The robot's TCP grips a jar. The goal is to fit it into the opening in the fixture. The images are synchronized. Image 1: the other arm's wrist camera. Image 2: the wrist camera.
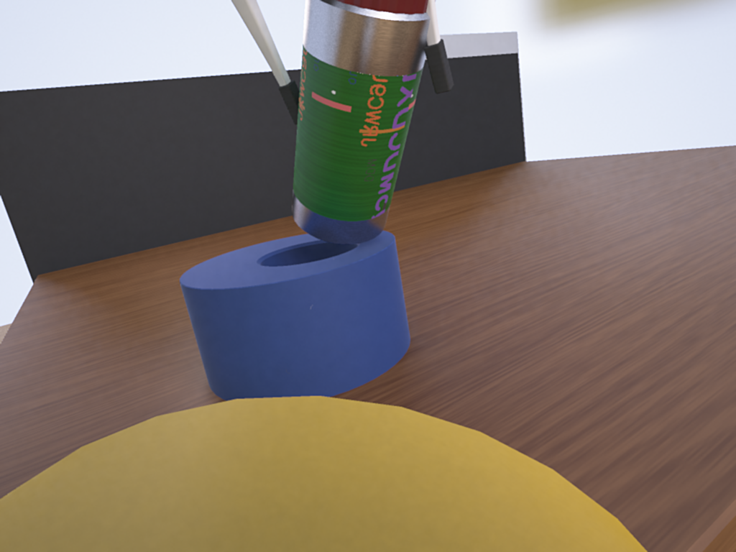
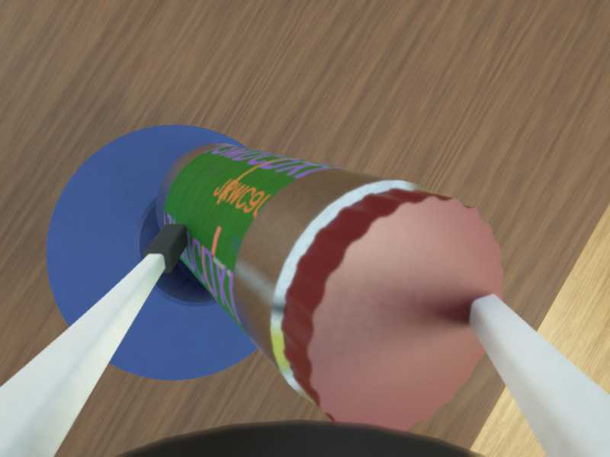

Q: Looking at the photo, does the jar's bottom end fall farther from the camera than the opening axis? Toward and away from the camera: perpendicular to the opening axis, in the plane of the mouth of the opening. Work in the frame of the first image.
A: Yes
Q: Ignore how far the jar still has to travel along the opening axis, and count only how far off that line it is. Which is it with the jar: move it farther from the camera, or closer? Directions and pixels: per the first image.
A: Move it closer to the camera, 7.3 mm.
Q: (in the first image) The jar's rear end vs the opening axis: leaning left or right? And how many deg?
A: 14.4° right
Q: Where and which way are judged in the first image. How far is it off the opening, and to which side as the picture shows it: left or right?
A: 23.6 mm to the right
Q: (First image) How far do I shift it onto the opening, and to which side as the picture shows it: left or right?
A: 23.6 mm to the left
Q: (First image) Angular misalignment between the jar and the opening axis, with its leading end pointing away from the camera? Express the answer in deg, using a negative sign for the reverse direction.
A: 30.1
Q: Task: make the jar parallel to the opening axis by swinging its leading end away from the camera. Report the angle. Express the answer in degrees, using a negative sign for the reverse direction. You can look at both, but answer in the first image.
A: -30.1
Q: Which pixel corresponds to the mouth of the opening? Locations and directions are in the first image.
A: (308, 251)
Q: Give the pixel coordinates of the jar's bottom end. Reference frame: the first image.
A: (339, 216)
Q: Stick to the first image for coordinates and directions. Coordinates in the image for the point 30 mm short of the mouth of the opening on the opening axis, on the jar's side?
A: (299, 205)
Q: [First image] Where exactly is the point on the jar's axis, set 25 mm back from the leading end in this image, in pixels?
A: (344, 183)
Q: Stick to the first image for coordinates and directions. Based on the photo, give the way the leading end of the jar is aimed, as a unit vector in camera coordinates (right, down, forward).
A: [-0.17, 0.72, 0.67]
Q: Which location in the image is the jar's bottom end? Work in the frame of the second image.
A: (218, 205)
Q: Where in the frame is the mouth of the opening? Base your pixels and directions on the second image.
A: (196, 244)
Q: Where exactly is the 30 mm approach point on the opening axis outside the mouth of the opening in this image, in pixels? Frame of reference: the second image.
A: (181, 244)
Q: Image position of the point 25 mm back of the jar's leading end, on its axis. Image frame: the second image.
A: (236, 216)
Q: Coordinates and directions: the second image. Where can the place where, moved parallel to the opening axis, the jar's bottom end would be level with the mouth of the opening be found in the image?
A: (224, 207)
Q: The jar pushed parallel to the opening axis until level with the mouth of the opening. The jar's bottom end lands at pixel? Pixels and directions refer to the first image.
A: (343, 242)
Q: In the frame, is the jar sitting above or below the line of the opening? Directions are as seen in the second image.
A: Above
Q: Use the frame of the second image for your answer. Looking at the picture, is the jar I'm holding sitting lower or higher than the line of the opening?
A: higher
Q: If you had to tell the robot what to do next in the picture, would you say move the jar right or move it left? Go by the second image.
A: I'd say move it left.
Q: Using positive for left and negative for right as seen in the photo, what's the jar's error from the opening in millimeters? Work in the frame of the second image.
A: -15.0 mm
